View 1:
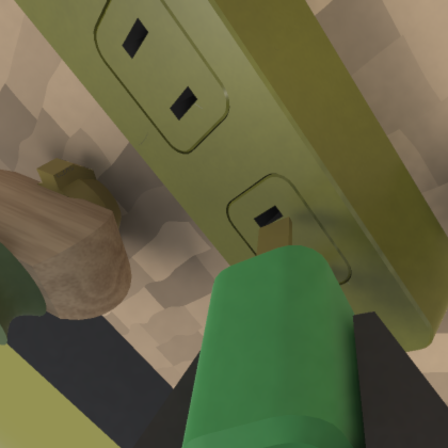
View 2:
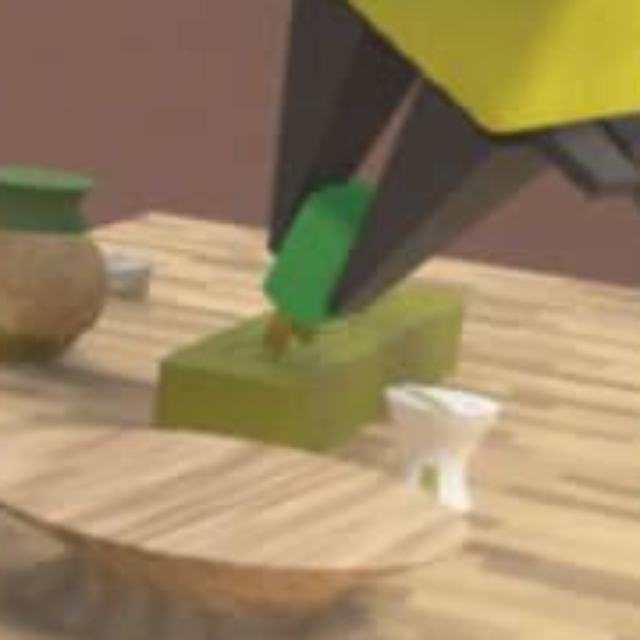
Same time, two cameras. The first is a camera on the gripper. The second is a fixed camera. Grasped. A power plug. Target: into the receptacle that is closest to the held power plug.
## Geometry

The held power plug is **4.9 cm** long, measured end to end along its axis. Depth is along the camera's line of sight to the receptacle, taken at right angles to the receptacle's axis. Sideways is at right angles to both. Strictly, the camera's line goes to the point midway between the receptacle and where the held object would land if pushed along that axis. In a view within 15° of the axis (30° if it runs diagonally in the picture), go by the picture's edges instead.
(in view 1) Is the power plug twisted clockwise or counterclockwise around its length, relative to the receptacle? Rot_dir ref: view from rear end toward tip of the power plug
clockwise
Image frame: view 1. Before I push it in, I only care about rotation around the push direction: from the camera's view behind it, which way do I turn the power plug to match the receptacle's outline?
Counterclockwise
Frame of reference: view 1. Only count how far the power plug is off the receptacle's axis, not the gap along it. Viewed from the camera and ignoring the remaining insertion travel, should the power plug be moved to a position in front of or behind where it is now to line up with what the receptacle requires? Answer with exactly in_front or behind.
behind
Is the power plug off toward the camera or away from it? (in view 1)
toward
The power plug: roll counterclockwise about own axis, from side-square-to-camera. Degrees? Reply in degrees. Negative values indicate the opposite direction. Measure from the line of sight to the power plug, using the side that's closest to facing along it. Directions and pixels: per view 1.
26
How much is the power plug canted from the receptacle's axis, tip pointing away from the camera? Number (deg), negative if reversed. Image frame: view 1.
19
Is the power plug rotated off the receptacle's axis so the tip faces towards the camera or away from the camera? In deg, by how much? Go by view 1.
19 degrees away
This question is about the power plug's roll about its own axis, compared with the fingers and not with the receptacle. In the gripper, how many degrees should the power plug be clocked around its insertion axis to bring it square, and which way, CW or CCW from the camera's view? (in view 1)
9° CW
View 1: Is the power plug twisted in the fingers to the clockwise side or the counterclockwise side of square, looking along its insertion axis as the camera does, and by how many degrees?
the counterclockwise side, 9 degrees
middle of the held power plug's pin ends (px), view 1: [290, 249]
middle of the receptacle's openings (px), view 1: [286, 242]
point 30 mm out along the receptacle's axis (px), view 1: [196, 338]
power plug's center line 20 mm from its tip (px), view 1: [289, 321]
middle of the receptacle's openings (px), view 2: [271, 354]
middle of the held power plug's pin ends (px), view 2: [283, 345]
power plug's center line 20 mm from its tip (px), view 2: [314, 289]
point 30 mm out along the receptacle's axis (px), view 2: [287, 244]
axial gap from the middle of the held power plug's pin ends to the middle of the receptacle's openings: 3.3 mm
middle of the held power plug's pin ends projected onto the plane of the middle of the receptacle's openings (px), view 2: [282, 356]
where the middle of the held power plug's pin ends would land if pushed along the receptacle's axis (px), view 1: [298, 240]
